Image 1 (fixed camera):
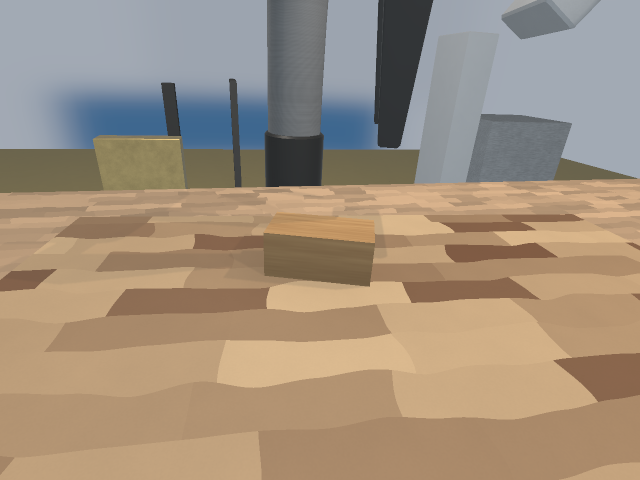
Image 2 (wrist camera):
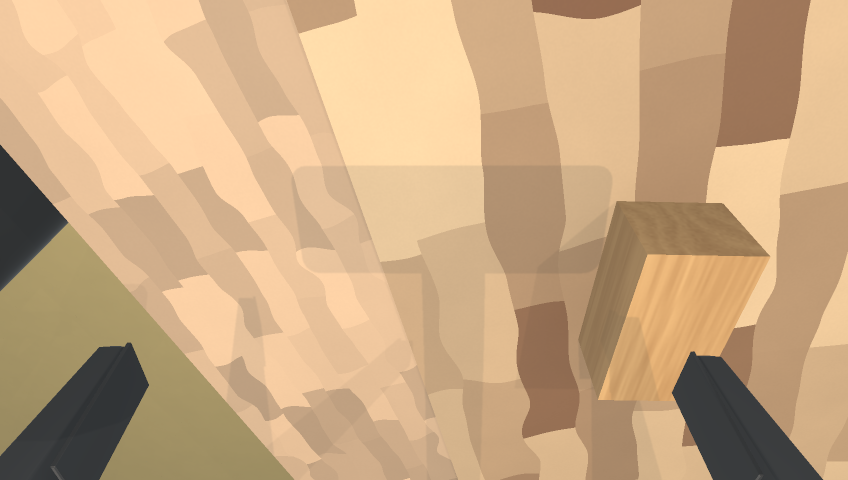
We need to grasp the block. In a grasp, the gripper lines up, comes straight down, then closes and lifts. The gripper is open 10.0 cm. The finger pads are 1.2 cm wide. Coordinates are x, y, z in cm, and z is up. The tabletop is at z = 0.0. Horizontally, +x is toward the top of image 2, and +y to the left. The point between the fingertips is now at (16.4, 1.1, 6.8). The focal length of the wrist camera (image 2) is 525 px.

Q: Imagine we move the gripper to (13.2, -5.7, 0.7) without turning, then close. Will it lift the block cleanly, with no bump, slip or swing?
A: Yes.
